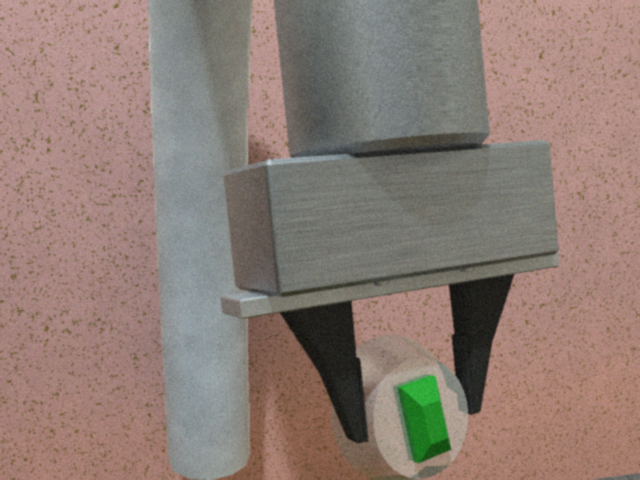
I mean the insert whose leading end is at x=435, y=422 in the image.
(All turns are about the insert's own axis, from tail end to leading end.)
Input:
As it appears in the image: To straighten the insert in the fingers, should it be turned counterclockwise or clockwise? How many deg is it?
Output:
clockwise, 7°
